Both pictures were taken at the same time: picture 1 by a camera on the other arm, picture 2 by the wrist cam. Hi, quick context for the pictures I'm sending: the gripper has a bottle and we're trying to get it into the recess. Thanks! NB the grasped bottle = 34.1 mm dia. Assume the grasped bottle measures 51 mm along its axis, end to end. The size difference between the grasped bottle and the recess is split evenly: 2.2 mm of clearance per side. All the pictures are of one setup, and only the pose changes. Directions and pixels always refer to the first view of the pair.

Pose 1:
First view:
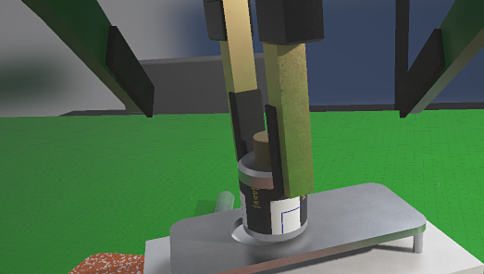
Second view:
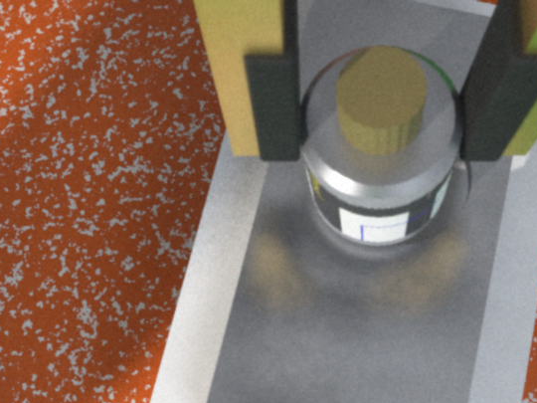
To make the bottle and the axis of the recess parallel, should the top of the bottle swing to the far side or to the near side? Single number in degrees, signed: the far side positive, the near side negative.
4

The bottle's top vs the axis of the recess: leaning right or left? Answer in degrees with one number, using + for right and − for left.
3

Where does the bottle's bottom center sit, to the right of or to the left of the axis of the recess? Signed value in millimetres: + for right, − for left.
5

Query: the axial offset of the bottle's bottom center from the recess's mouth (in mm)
1

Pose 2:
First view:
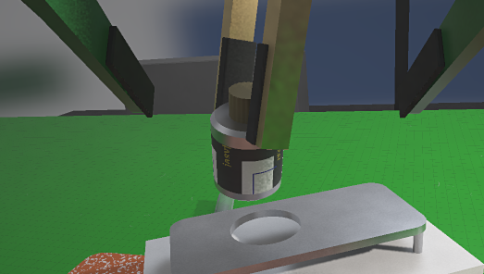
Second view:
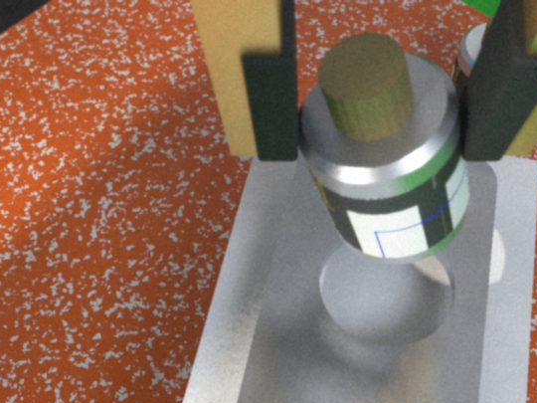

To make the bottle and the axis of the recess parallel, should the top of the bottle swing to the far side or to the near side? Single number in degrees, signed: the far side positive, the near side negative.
16

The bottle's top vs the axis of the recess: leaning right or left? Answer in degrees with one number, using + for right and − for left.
6

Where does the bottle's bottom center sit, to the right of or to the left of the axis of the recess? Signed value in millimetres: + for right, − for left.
-6

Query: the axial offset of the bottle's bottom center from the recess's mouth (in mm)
28
